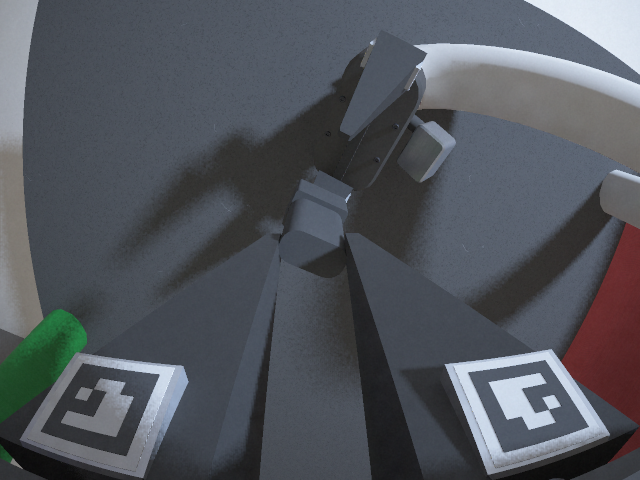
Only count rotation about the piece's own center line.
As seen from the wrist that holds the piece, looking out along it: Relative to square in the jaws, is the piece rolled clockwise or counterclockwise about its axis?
Clockwise
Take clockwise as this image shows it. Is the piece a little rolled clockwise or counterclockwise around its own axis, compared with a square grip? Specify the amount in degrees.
25 degrees clockwise
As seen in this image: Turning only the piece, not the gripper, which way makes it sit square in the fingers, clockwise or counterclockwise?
Counterclockwise
